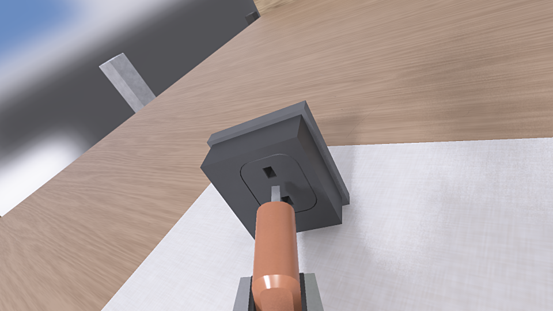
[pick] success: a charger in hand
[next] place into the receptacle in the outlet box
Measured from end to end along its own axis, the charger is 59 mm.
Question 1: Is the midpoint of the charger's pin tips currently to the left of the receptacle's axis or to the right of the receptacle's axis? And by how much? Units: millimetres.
right, 2 mm
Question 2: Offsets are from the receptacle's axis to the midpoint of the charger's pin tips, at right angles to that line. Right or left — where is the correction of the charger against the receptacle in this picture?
Left
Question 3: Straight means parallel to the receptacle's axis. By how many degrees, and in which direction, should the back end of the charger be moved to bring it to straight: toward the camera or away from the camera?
5°, away from the camera
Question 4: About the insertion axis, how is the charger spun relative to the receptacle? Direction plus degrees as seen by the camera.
CW 21°
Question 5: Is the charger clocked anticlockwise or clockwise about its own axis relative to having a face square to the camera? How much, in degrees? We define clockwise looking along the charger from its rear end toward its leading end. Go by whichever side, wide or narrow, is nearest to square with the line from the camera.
anticlockwise, 4°
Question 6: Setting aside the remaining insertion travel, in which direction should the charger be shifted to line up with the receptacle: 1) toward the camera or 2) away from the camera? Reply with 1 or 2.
1
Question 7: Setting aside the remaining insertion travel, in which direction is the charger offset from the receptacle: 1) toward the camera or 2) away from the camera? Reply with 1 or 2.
2
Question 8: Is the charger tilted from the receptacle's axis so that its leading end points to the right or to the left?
left
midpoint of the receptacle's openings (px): (278, 187)
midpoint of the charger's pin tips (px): (278, 206)
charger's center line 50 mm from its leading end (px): (279, 295)
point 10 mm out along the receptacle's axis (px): (275, 200)
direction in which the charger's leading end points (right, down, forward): [0.00, -0.56, 0.83]
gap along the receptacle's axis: 12 mm
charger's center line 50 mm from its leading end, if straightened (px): (258, 298)
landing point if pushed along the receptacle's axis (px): (281, 191)
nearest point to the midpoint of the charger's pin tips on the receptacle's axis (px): (275, 202)
